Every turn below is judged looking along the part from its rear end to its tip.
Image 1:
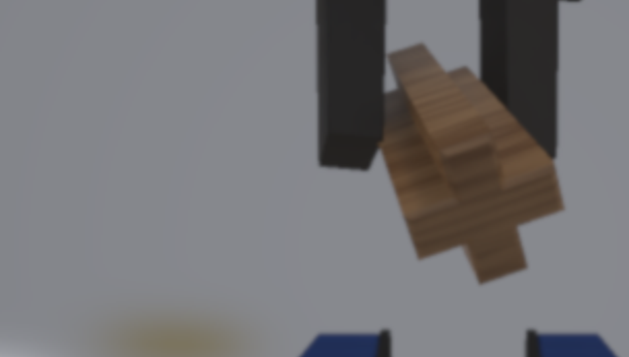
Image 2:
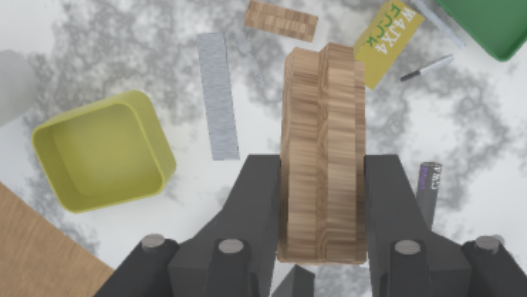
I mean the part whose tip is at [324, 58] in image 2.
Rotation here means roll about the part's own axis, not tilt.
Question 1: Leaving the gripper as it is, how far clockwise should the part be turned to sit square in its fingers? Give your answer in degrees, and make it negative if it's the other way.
-25.6
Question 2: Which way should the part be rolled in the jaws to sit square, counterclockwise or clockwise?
counterclockwise
